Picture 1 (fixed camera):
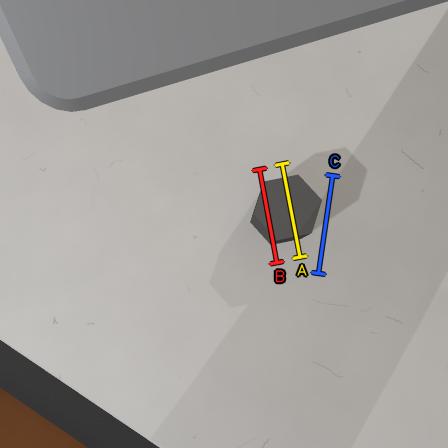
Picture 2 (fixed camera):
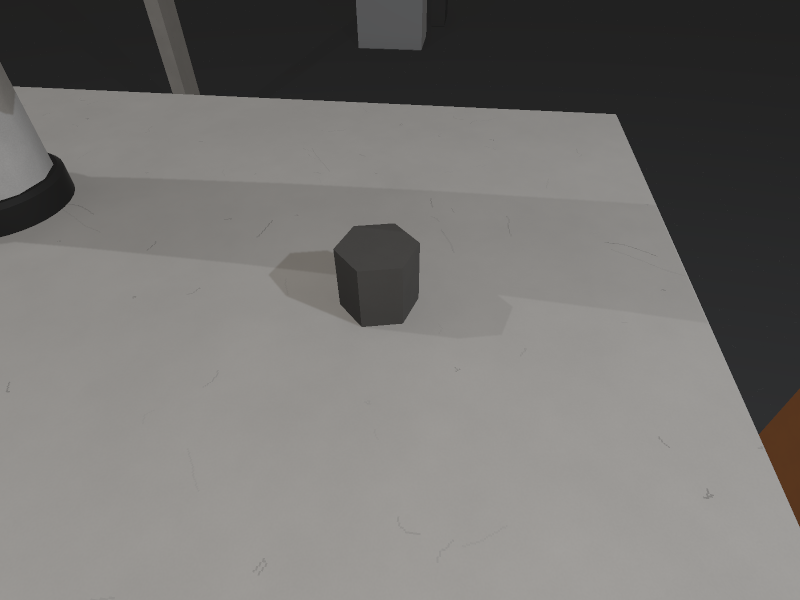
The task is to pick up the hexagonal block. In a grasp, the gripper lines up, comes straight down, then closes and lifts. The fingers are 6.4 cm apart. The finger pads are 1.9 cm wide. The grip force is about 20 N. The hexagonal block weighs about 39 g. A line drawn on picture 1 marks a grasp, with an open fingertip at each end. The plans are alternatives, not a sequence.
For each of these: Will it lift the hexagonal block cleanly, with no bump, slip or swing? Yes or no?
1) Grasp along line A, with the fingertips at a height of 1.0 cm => Yes
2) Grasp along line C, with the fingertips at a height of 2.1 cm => No
